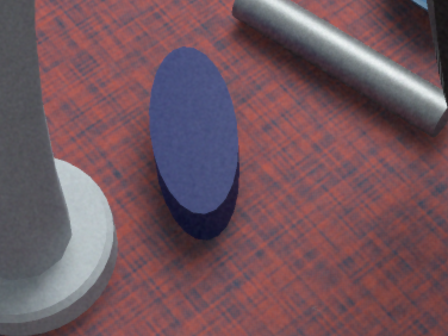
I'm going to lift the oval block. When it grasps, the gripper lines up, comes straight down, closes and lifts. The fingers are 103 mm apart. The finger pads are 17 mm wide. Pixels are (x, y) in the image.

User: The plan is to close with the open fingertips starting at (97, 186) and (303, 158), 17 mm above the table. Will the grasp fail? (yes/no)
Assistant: no
